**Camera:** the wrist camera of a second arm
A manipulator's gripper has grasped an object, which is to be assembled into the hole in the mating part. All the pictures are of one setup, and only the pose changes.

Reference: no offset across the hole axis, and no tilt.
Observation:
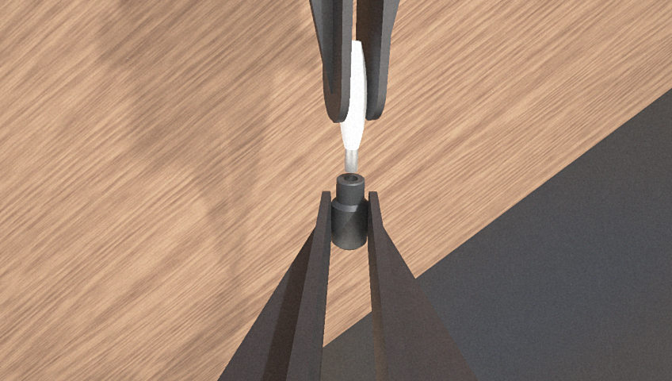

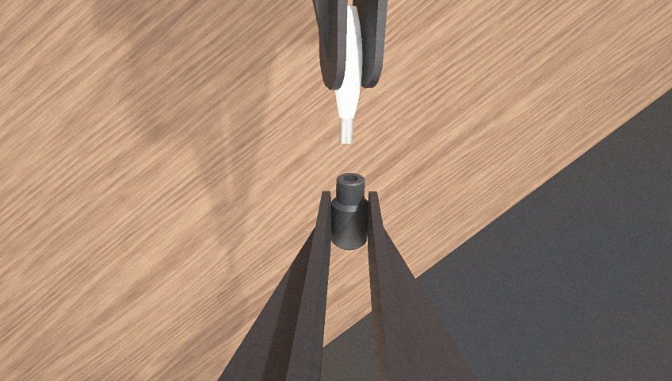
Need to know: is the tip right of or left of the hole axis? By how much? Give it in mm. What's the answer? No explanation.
Left, 2 mm
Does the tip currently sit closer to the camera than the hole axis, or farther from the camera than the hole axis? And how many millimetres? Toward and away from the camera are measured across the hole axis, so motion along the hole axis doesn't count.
0 mm
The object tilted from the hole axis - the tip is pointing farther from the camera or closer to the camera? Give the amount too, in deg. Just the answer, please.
Closer, 12°
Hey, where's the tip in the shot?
[345, 142]
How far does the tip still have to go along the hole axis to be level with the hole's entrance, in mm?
12 mm

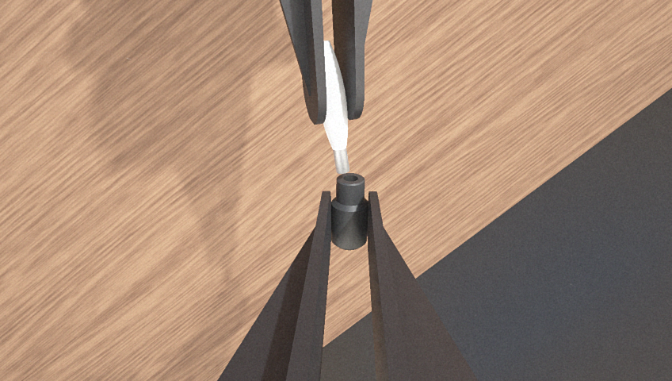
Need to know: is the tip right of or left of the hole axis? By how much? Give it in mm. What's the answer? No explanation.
Left, 2 mm
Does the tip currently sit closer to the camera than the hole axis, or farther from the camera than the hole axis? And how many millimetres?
Closer, 2 mm
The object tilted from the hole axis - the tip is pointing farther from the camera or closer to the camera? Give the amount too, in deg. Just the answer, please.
Closer, 5°
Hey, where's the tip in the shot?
[343, 171]
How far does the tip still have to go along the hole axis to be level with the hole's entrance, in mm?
3 mm

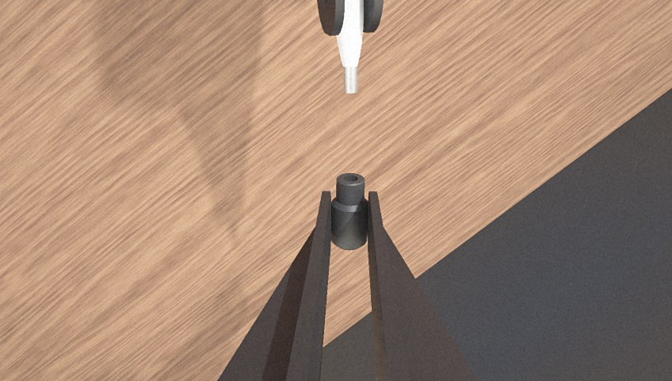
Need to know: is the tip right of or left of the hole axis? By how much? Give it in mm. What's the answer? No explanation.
Left, 1 mm
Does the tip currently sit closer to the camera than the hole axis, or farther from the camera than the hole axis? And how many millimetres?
Farther, 4 mm
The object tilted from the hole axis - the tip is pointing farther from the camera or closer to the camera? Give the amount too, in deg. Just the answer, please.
Farther, 2°
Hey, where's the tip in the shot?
[350, 91]
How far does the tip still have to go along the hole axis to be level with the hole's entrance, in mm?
26 mm

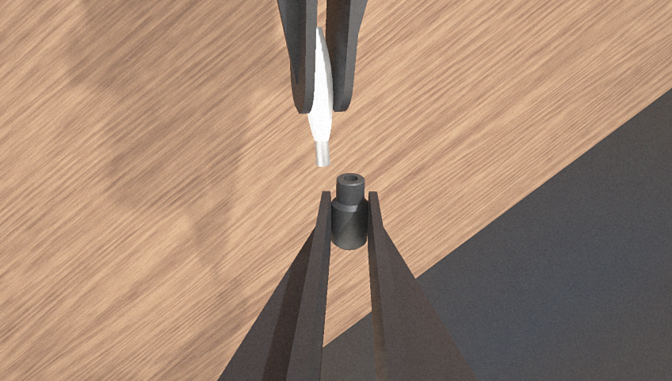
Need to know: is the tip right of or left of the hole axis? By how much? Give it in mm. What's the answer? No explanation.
Left, 9 mm
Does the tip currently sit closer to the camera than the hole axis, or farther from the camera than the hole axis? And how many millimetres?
Closer, 6 mm
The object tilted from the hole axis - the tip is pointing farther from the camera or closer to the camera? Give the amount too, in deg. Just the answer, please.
Closer, 8°
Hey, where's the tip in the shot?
[323, 164]
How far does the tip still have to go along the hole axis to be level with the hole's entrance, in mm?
7 mm

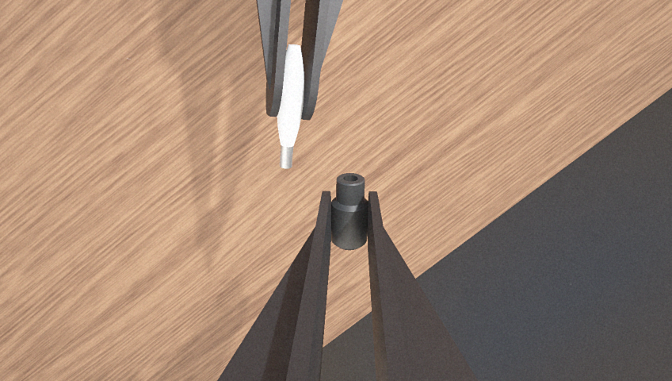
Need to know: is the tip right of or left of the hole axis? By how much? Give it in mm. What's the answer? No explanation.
Left, 21 mm
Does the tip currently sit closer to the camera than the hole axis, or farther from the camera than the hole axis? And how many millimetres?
Farther, 8 mm
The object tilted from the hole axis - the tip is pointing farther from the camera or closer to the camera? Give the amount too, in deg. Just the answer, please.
Closer, 1°
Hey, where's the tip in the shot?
[285, 166]
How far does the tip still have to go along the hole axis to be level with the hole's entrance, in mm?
1 mm

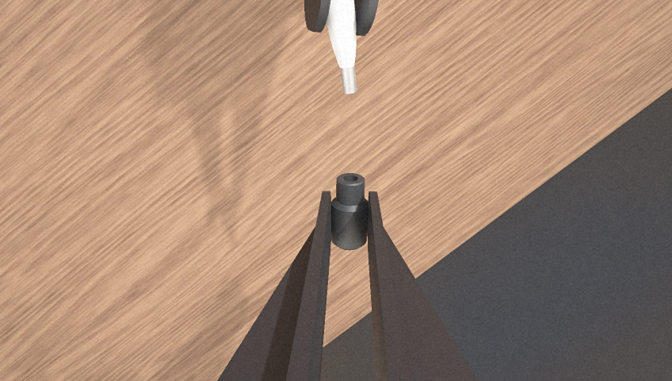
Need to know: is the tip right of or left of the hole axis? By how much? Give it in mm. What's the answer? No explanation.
Left, 1 mm
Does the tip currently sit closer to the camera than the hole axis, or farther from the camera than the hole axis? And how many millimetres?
Farther, 3 mm
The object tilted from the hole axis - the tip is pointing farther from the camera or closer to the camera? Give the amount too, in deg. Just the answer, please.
Farther, 3°
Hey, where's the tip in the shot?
[350, 91]
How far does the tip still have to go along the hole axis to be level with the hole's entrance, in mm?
27 mm

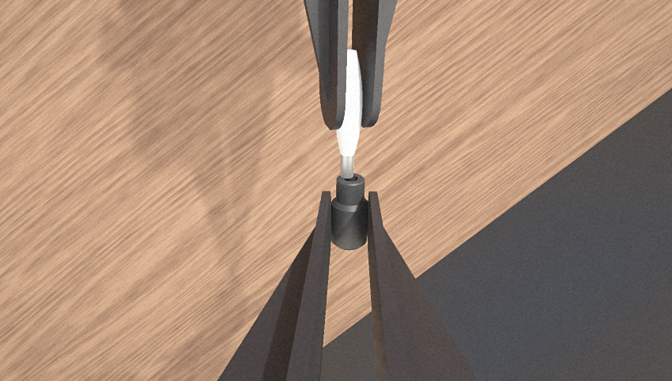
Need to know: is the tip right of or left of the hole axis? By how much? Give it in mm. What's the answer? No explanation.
Left, 1 mm
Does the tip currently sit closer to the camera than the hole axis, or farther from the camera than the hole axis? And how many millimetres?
Farther, 1 mm
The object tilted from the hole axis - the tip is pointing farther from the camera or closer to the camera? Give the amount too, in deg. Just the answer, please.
0°
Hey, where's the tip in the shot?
[346, 176]
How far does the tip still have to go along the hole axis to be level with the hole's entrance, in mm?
0 mm
